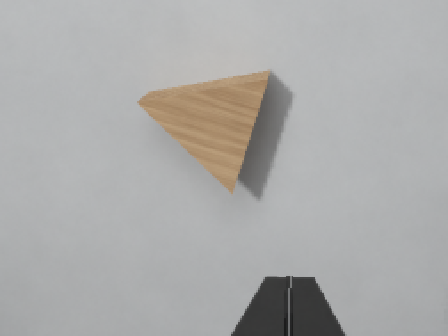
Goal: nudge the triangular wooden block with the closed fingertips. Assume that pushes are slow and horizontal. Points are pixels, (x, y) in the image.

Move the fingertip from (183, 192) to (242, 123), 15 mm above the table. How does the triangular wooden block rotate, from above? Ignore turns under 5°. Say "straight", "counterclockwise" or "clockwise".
counterclockwise
